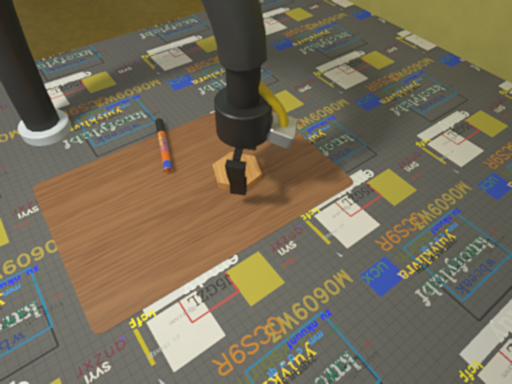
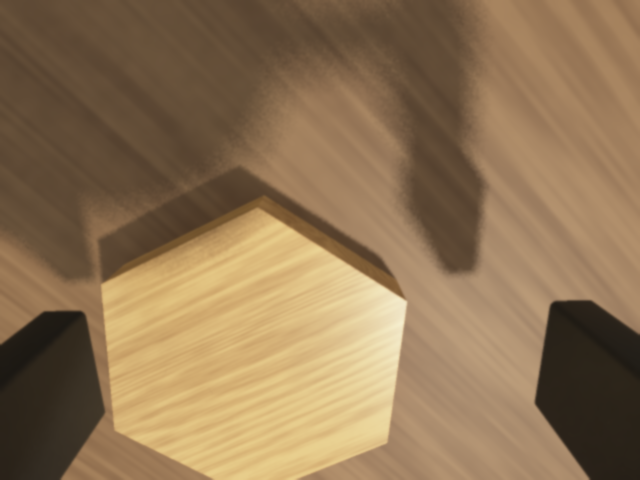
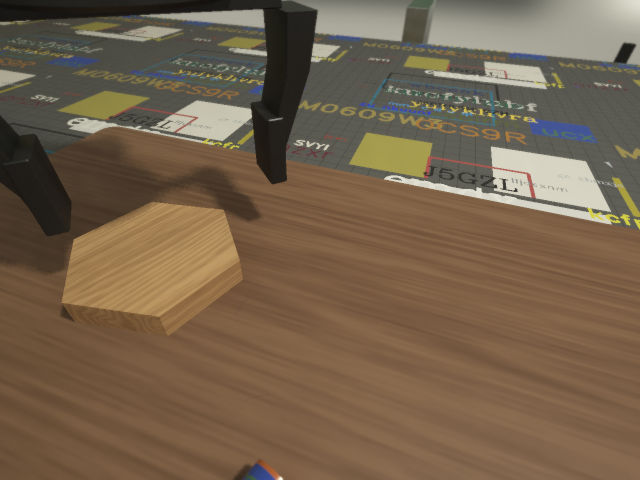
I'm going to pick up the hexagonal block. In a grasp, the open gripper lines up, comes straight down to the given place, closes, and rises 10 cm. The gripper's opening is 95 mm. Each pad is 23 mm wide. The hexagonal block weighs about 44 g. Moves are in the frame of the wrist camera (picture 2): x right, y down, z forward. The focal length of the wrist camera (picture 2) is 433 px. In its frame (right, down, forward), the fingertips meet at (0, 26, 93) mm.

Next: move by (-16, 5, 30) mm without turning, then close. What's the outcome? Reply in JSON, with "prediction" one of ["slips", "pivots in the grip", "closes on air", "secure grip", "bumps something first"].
{"prediction": "secure grip"}
